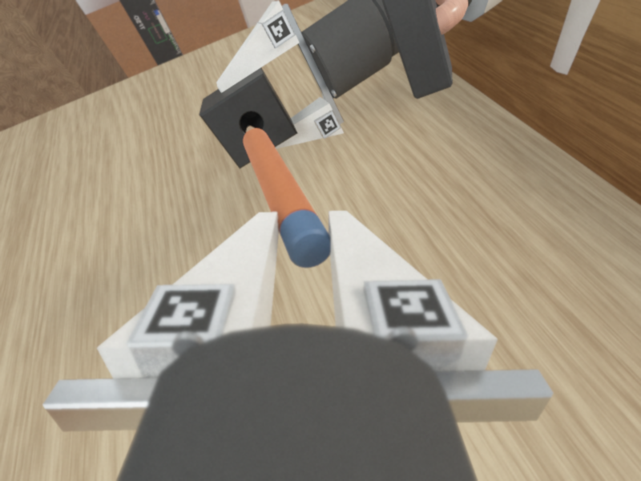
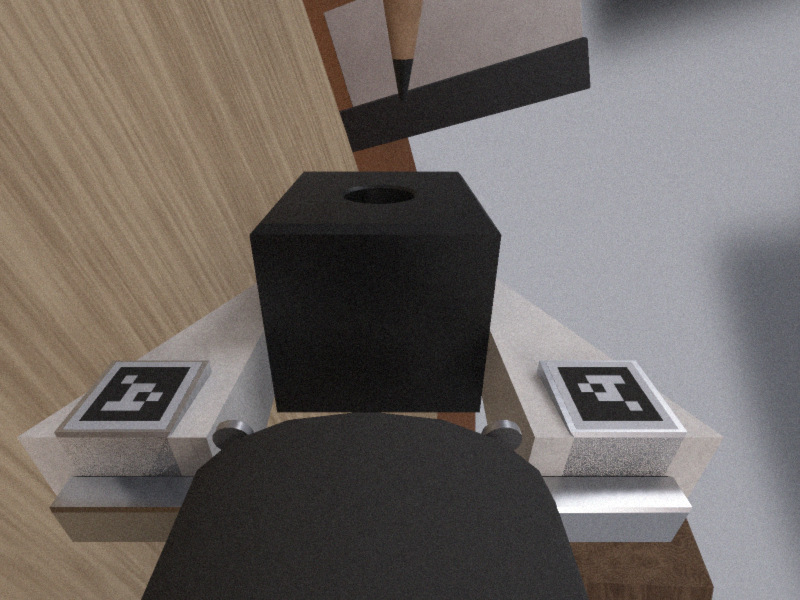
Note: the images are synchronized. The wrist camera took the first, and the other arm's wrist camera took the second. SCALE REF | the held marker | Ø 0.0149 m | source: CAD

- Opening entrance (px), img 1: (251, 123)
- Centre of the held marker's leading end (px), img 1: (248, 126)
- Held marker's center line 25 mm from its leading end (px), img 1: (254, 137)
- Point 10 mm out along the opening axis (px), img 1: (252, 128)
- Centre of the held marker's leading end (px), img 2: (402, 100)
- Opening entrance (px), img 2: (379, 193)
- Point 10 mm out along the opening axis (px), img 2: (378, 149)
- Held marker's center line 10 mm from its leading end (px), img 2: (402, 47)
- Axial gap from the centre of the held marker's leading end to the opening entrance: 20.1 mm
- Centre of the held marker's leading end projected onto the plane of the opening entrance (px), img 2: (401, 193)
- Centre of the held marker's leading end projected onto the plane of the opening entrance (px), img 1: (247, 117)
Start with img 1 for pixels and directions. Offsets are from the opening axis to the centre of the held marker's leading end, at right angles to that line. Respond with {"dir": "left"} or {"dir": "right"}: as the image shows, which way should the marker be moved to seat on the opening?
{"dir": "right"}
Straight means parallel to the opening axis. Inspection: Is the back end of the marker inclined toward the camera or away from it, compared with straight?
The back end is inclined 2° toward the camera.
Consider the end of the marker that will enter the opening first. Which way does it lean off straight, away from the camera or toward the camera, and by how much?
Away from the camera, 2°
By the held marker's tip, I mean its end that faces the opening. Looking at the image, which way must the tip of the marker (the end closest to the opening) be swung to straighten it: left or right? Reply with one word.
right
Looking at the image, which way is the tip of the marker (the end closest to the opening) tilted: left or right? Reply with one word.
left
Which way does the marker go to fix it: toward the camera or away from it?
Away from the camera, 4.7 mm.
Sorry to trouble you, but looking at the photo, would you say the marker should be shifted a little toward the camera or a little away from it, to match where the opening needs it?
away
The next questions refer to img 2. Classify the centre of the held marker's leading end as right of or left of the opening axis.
Right
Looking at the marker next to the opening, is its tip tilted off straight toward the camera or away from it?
Its tip is tilted off away from the camera.
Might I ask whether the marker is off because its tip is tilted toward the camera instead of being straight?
No
